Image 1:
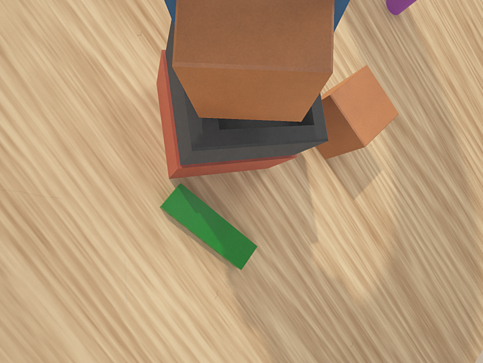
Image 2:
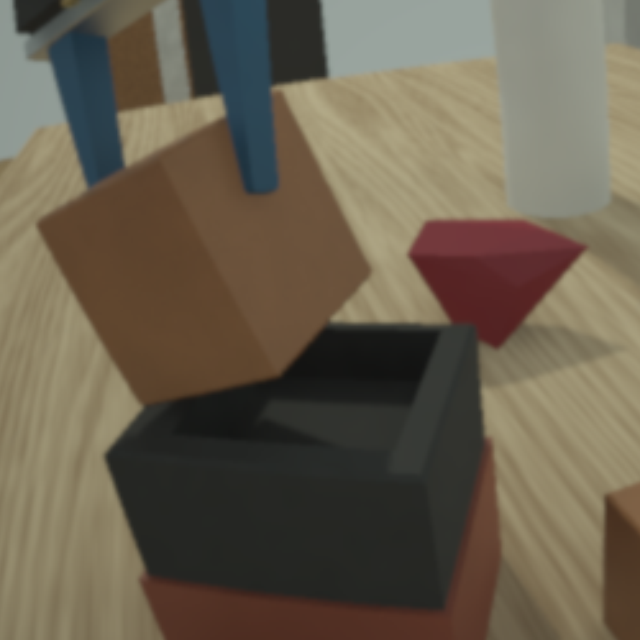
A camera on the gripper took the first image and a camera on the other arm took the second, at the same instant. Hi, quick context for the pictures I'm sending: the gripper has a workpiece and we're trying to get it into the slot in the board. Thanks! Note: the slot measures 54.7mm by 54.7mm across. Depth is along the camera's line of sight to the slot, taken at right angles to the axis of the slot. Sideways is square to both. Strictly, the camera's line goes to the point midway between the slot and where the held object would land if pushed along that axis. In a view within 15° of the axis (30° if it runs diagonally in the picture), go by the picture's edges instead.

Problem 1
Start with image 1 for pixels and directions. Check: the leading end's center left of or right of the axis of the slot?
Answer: Left
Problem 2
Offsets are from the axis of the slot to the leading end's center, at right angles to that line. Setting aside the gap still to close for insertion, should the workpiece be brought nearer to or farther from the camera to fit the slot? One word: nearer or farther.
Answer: farther
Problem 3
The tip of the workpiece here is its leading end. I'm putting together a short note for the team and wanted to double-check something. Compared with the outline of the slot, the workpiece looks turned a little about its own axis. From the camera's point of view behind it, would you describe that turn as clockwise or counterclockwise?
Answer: Clockwise
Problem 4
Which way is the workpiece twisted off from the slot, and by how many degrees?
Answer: Clockwise, 11°
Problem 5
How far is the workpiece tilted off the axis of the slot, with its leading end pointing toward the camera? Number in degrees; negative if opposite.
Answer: -15
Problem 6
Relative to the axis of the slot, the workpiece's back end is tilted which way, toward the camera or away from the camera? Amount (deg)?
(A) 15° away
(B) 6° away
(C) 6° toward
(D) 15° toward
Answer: D
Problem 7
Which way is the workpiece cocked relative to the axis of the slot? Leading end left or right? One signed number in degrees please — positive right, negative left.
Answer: 15
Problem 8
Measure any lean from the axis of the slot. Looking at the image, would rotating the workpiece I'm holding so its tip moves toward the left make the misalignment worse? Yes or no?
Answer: No
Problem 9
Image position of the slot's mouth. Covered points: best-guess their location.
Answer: x=262, y=76
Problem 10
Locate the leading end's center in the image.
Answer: x=252, y=71
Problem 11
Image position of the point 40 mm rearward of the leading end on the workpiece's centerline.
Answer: x=254, y=15
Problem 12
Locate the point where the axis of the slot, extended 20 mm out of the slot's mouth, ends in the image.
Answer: x=279, y=56
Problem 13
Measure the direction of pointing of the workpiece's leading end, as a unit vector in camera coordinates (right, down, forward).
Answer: [0.01, 0.08, 1.00]
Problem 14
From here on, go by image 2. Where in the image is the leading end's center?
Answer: x=258, y=341
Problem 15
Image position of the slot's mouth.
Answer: x=313, y=379
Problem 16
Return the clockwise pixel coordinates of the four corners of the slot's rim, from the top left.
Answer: x=254, y=326, x=441, y=330, x=395, y=450, x=170, y=434
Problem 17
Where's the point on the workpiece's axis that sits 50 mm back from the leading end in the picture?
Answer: x=158, y=157
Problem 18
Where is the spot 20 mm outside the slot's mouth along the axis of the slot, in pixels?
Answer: x=301, y=307
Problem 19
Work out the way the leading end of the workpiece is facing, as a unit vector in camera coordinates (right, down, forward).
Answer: [0.40, 0.87, 0.28]
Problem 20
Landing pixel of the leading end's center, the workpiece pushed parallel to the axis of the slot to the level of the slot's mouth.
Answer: x=267, y=385
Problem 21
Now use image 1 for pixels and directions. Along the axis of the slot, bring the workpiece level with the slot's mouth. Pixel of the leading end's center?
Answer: x=243, y=82
